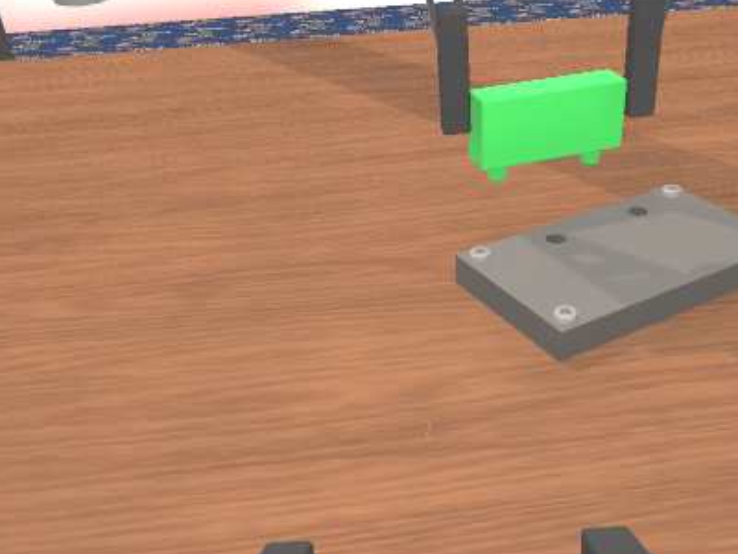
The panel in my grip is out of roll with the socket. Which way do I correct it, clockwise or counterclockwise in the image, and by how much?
Counterclockwise, by 12.5°.

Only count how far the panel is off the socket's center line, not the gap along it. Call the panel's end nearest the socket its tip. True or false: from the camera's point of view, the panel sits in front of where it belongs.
False

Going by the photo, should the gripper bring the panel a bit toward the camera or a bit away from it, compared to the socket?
A bit toward the camera, 21.2 mm.

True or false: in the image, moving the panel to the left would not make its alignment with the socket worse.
False

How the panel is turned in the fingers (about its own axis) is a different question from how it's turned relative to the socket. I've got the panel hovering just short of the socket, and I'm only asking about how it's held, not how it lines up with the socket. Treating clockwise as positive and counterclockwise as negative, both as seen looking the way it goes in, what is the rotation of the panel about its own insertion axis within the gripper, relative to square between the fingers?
-12.6°

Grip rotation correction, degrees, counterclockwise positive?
-12.6°

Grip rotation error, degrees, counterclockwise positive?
+12.6°
